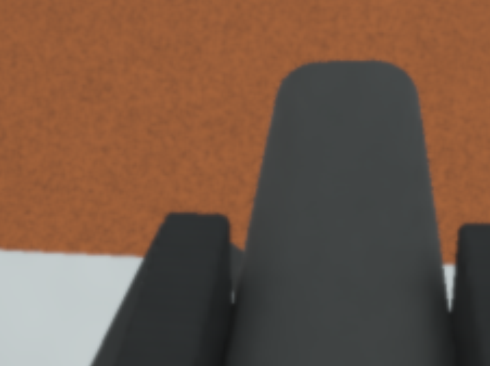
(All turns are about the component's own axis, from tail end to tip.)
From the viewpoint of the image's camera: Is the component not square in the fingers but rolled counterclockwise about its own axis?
Yes

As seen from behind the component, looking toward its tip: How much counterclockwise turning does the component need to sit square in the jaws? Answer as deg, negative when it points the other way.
-4
